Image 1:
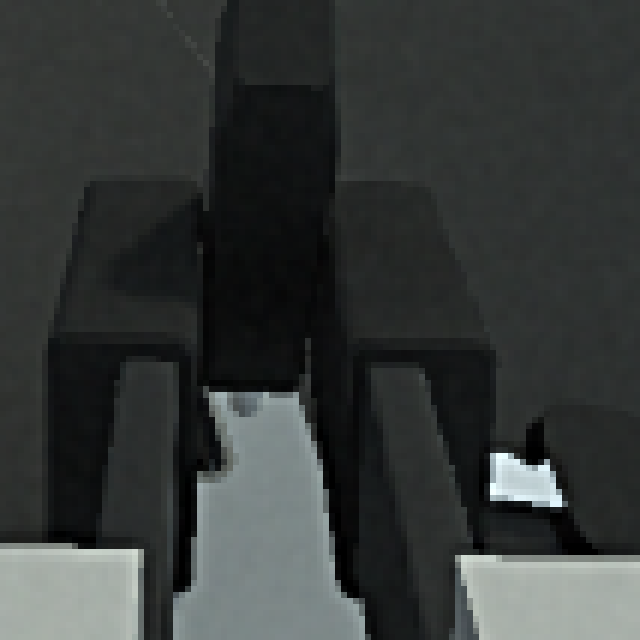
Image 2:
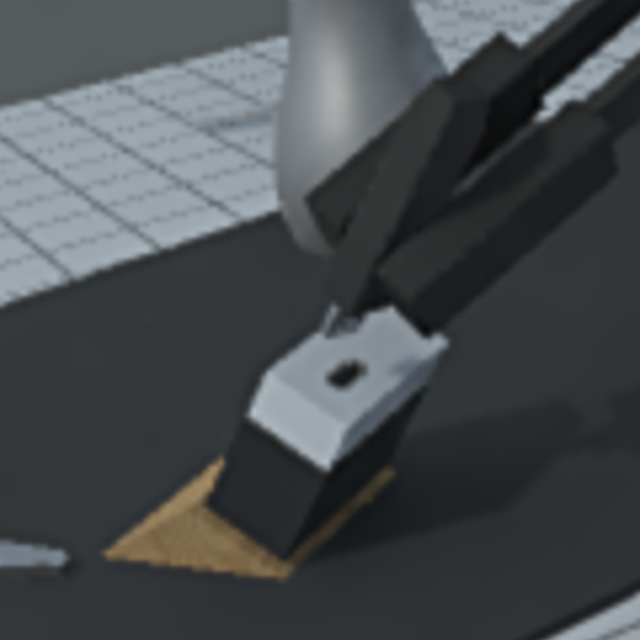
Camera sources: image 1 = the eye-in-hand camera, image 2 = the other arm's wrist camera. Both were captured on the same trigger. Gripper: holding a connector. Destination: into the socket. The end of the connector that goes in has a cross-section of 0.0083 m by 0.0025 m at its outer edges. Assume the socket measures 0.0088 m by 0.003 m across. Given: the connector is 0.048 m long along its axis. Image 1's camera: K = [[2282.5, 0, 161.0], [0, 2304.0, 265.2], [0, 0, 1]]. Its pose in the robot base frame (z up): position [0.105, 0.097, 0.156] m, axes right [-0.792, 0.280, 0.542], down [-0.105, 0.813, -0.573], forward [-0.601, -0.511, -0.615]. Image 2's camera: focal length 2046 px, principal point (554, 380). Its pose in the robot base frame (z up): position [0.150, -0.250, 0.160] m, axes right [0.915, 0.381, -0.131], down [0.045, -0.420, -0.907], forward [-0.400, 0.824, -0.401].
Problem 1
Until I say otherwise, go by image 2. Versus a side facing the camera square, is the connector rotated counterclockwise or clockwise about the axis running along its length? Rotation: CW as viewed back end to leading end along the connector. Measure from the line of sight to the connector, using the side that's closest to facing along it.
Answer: Clockwise
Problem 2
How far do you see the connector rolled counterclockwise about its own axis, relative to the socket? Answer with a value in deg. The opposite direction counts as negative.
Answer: -16
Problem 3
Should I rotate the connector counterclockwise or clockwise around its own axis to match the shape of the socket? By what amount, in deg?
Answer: Counterclockwise, 16°
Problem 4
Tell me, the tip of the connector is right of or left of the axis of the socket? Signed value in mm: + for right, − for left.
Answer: -4.0
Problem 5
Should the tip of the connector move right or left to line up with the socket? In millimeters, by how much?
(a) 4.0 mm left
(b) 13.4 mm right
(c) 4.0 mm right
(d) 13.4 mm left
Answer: c
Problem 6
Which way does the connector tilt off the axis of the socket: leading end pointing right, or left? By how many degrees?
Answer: Left, 1°
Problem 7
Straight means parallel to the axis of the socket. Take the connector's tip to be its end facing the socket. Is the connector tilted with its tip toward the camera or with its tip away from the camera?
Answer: It's tilted 5° with its tip toward the camera.
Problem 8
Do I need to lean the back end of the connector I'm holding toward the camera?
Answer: Yes.
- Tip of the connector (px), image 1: (245, 370)
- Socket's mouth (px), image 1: (199, 428)
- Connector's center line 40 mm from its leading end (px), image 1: (277, 100)
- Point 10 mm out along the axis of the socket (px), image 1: (200, 366)
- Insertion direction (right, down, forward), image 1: [0.01, 0.55, 0.83]
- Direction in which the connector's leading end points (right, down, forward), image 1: [-0.02, 0.48, 0.88]
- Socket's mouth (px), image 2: (346, 374)
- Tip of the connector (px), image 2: (339, 331)
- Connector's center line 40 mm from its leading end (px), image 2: (439, 131)
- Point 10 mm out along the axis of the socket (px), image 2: (368, 329)
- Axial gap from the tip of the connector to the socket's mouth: 6.8 mm
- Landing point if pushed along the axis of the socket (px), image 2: (325, 361)
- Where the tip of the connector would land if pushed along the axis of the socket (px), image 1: (243, 412)
